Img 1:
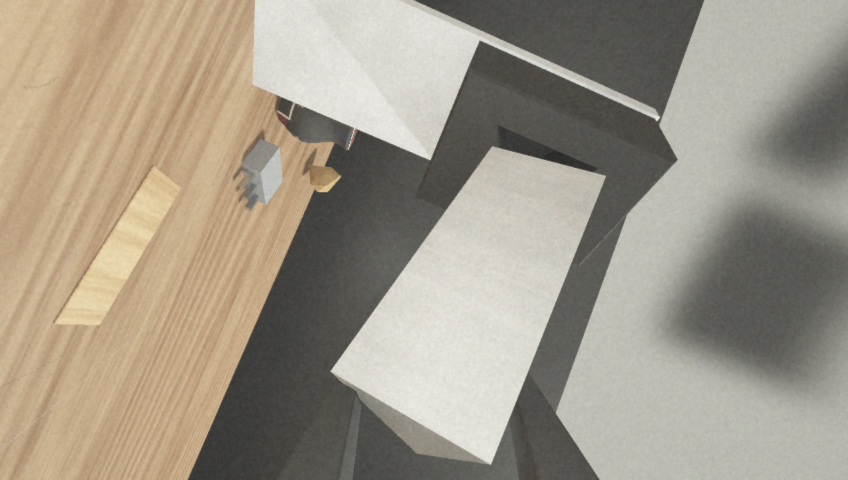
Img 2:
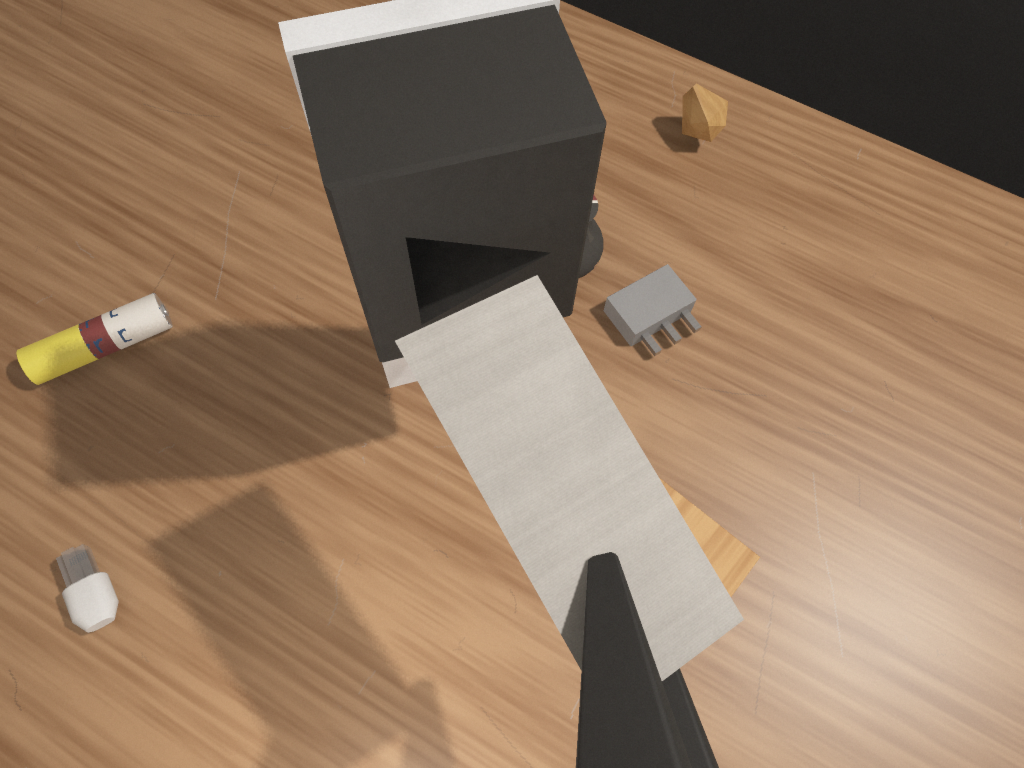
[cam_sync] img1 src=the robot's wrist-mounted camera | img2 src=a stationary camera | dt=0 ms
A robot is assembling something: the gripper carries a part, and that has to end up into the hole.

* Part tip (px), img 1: [540, 185]
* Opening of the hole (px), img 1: [531, 172]
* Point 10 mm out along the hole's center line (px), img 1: [531, 184]
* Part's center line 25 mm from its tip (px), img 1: [518, 227]
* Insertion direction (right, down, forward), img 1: [0.21, -0.64, 0.74]
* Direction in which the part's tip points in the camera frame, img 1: [0.49, -0.68, 0.55]
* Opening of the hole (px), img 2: [460, 274]
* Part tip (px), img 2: [459, 324]
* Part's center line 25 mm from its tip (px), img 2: [505, 403]
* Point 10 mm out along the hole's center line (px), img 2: [469, 303]
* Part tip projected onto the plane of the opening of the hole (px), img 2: [444, 274]
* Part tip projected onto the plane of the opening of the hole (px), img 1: [540, 165]

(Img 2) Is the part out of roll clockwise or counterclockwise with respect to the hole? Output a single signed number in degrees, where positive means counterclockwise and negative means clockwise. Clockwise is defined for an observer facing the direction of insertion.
20

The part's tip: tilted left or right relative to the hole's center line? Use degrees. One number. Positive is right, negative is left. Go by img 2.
-13

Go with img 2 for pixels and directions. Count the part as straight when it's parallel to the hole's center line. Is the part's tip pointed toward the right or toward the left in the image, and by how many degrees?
Toward the left, 13°

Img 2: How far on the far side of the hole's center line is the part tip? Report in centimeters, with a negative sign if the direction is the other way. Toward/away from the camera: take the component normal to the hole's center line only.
-0.2

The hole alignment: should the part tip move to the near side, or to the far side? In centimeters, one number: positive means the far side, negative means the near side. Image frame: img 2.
0.2

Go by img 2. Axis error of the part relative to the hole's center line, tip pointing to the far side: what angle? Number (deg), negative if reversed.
-15

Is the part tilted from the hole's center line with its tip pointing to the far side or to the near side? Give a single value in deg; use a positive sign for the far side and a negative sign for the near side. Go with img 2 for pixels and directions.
-15

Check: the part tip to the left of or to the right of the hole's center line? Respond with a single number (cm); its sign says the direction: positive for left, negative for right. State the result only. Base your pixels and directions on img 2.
0.4

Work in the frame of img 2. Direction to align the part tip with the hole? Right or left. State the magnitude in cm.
0.4 cm right
